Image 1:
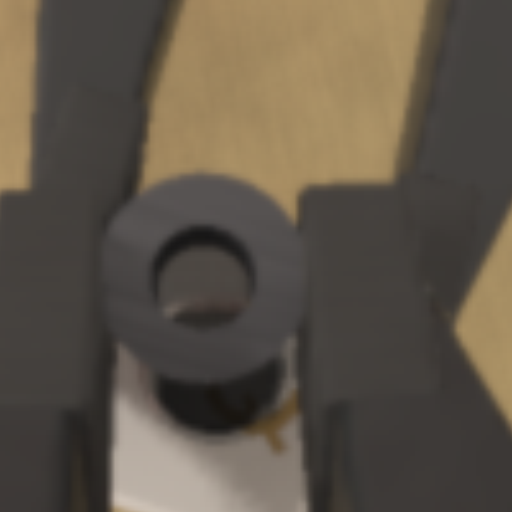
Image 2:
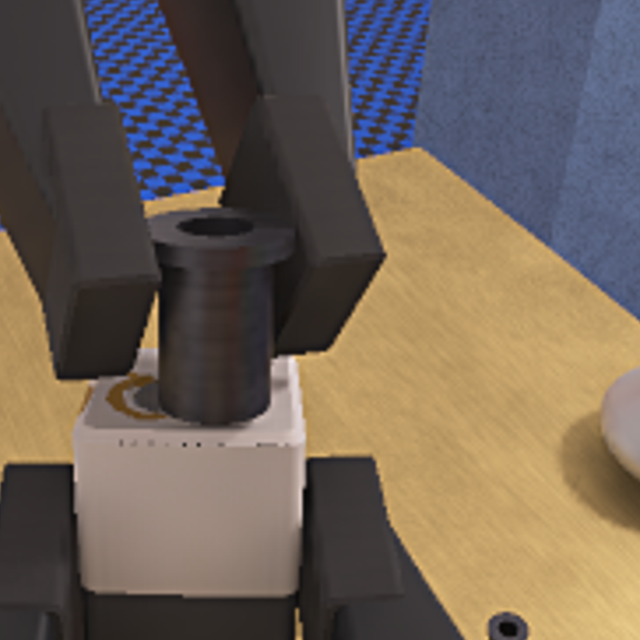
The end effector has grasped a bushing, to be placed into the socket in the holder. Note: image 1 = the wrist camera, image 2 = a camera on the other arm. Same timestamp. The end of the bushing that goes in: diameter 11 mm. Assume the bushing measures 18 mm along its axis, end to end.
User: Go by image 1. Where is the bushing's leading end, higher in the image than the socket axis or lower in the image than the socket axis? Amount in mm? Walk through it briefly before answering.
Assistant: Tip at (203, 291), socket at (216, 367)
Gap along the axis ≈ 1.2 mm
Pushed straight in, it lands at (203, 292)
Its miss has a component of 74.7 px toward the top of the picture
Scale that way ≈ 12.16 px/mm
Offset = 74.7 / 12.16 = 6.1 mm
Final answer: 6.1 mm higher
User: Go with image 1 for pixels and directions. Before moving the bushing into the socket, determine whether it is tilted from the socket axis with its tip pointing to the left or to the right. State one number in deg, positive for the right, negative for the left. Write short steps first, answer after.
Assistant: Tip at (203, 291)
10 mm back along its center line: (203, 284)
If it were straight, that would be at (203, 284)
The difference has a component of 0.0 px to the left
At about 13.53 px/mm, that's 0.0 / 13.53 = 0.0 mm
Its rear end leans asin(0.0 / 10) = 0° that way
Final answer: 0
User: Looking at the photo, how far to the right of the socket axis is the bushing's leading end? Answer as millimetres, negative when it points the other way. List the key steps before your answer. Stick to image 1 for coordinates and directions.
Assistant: Tip at (203, 291), socket at (216, 367)
Gap along the axis ≈ 1.2 mm
Pushed straight in, it lands at (203, 292)
Its miss has a component of 13.2 px to the left
Scale that way ≈ 12.4 px/mm
Offset = 13.2 / 12.4 = 1.1 mm
Final answer: -1.1
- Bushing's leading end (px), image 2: (214, 401)
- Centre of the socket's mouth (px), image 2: (187, 391)
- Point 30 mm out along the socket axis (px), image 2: (186, 101)
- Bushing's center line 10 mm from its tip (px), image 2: (215, 305)
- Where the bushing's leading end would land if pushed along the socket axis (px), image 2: (214, 413)
